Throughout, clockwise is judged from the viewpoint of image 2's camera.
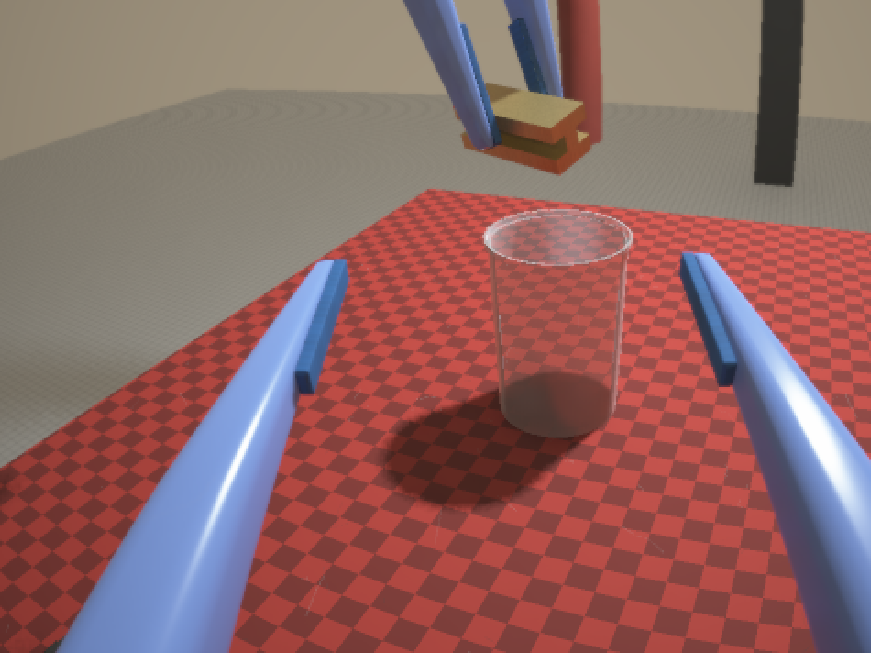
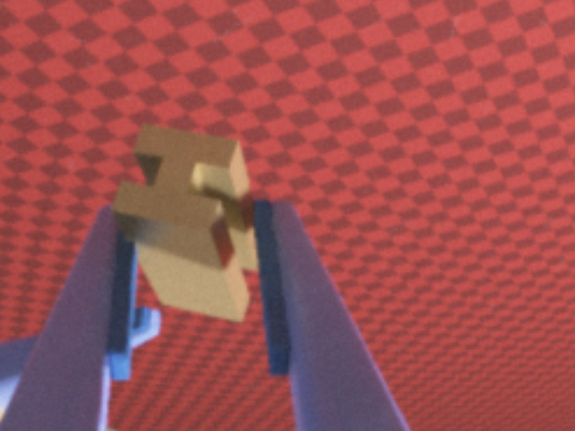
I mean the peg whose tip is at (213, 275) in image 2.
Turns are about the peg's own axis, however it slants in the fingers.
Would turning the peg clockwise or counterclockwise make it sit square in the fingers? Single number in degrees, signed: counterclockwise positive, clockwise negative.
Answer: 18
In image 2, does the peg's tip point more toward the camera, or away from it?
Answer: away
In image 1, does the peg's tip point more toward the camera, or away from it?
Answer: toward
